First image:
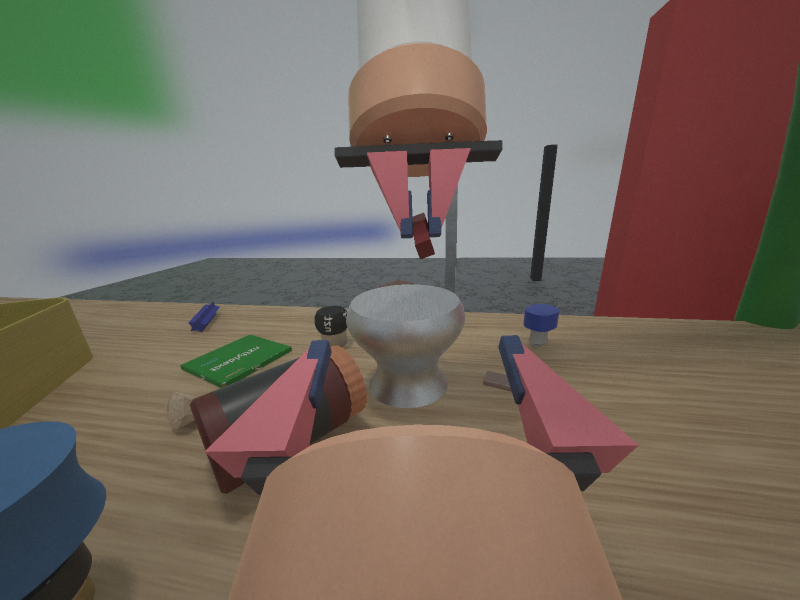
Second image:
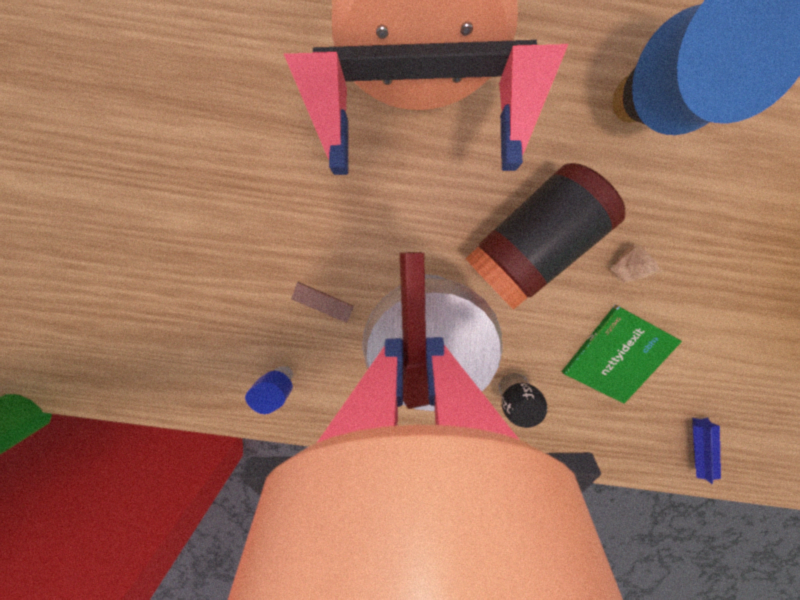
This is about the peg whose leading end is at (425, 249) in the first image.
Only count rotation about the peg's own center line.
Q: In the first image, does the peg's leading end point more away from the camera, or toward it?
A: toward

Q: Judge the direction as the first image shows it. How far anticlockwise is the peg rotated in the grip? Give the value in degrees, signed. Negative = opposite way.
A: 19

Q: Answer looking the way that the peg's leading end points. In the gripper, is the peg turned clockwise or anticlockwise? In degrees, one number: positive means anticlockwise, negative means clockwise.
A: -19

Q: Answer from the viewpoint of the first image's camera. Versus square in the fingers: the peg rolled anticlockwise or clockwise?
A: anticlockwise

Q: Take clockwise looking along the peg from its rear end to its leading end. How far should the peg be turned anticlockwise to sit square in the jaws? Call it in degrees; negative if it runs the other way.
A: 19
